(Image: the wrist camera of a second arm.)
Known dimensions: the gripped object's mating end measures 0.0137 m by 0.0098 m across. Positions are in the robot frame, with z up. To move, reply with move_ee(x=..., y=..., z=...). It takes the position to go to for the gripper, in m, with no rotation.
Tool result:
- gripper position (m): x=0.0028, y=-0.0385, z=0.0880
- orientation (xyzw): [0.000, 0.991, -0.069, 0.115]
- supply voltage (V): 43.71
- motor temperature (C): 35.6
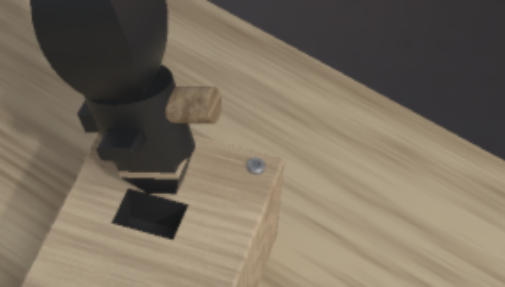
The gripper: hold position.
move_ee(x=0.0028, y=-0.0385, z=0.0880)
